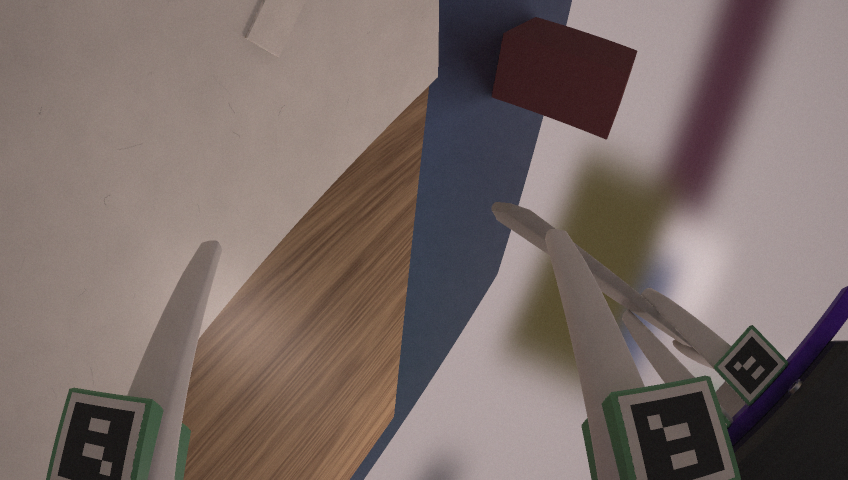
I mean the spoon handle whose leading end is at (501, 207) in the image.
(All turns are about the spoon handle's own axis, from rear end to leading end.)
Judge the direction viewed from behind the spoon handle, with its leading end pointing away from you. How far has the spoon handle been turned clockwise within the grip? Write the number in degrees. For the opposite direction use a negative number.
25
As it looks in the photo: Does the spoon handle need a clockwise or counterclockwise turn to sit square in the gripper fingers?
Clockwise
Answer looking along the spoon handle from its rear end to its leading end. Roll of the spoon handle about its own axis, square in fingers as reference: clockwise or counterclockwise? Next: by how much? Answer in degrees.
Clockwise, 25 degrees
